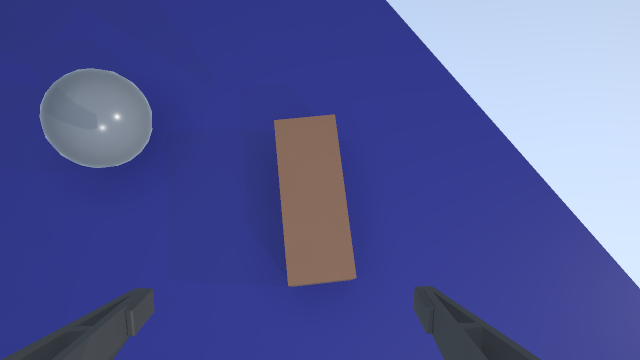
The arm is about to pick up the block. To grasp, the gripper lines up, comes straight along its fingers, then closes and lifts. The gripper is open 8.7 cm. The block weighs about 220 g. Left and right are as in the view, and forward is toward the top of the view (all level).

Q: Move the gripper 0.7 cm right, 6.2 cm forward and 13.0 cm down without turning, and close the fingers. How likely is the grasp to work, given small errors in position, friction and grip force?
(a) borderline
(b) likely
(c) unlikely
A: b
